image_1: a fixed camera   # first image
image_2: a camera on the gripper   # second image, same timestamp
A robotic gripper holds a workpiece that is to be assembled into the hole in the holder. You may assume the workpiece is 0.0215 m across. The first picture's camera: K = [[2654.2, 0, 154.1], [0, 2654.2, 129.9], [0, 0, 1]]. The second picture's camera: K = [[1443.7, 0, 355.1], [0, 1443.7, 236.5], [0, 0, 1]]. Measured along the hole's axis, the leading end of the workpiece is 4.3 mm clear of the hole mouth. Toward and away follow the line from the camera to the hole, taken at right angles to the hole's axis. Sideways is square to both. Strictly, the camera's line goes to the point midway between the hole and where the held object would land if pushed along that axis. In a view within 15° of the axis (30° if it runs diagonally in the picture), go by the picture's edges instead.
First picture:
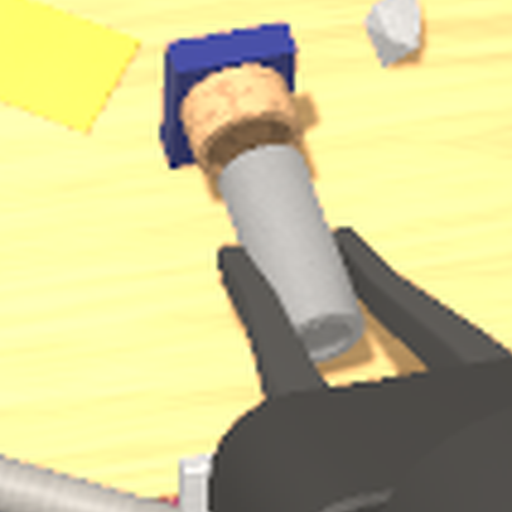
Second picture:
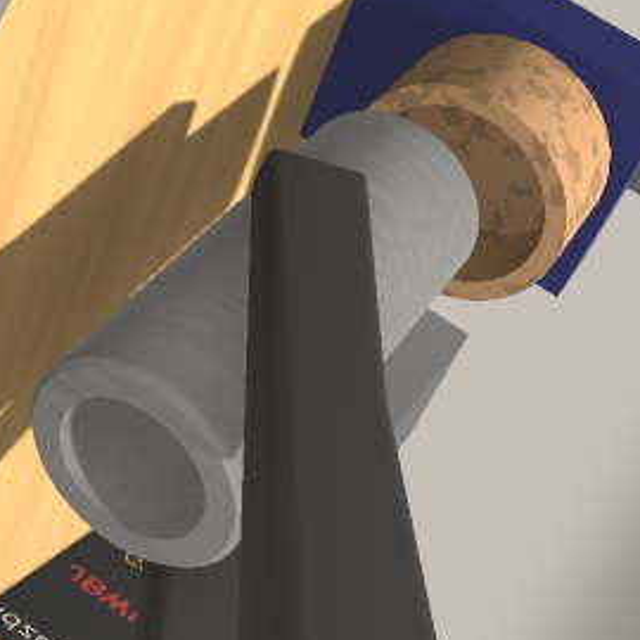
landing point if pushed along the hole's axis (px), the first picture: (256, 159)
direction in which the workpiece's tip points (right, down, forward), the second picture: [0.45, -0.48, 0.75]
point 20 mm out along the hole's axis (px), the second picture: (371, 286)
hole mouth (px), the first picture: (250, 147)
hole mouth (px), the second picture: (451, 195)

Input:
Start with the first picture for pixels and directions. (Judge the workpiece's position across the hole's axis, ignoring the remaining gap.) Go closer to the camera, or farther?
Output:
Closer.

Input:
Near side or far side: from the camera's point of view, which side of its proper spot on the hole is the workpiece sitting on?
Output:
Far side
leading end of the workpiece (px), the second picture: (387, 200)
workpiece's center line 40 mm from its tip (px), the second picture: (189, 408)
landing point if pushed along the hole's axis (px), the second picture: (404, 183)
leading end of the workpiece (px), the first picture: (261, 173)

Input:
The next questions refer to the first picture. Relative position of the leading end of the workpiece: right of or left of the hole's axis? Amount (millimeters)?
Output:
right, 0.5 mm
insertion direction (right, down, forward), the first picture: [-0.25, -0.77, 0.59]

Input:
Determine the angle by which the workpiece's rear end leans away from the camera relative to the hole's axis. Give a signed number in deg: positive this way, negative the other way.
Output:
0.2
